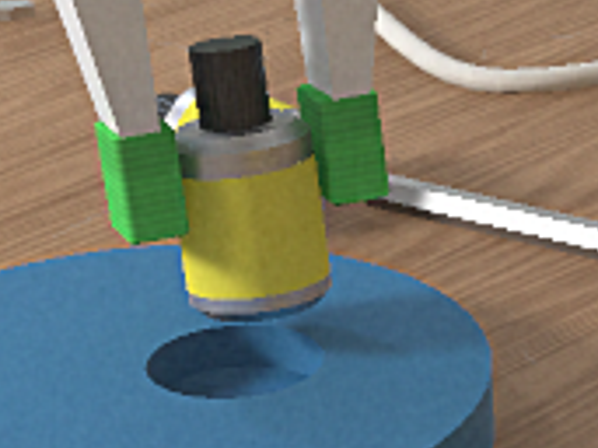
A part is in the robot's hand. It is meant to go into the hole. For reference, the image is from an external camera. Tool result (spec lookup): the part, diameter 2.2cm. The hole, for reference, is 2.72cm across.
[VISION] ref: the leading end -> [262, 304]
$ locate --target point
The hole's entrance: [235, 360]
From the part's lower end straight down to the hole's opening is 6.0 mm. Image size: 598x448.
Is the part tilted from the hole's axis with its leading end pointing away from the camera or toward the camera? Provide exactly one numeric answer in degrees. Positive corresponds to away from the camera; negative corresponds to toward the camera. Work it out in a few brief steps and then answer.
If it were straight, the part would be seen about 67° from end-on
It's seen about 74° from end-on
Its upper end leans 74 - 67 = 7° away from the camera, so its leading end points toward the camera
Answer: -7
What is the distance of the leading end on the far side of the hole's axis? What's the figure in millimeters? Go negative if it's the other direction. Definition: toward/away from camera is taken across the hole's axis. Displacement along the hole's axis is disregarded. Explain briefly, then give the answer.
Leading end at [262, 304], hole at [235, 360]
Gap along the axis ≈ 6.0 mm
Pushed straight in, it lands at [265, 340]
Its miss has a component of 17.8 px away from the camera
Scale that way ≈ 2.65 px/mm
Offset = 17.8 / 2.65 = 6.7 mm
Answer: +6.7
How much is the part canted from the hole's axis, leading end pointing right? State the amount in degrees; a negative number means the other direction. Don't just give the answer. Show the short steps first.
Leading end at [262, 304]
30 mm back along its center line: [234, 112]
If it were straight, that would be at [246, 117]
The difference has a component of 11.7 px left
At about 6.74 px/mm, that's 11.7 / 6.74 = 1.7 mm
Its upper end leans asin(1.7 / 30) = 3° that way, so its leading end points right
Answer: +3
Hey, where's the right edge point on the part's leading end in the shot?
[320, 296]
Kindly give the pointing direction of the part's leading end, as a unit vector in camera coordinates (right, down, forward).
[0.10, 0.92, 0.39]
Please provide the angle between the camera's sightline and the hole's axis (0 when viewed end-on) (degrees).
66°
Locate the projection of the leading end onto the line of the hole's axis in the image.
[231, 324]
